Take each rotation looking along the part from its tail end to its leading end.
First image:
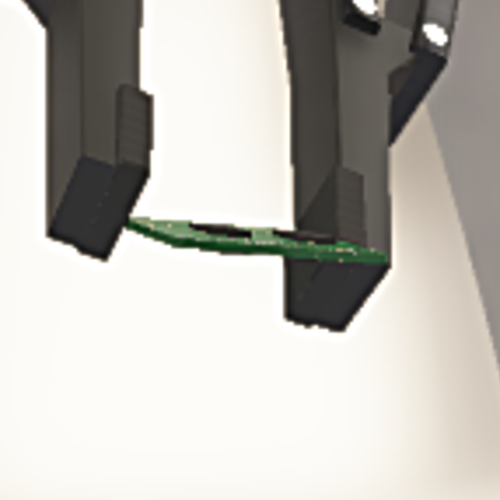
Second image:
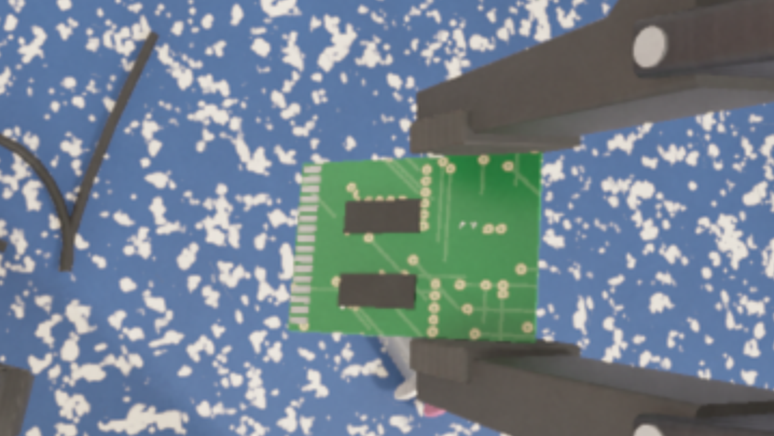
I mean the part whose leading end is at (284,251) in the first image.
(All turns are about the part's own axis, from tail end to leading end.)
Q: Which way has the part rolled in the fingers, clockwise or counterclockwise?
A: clockwise
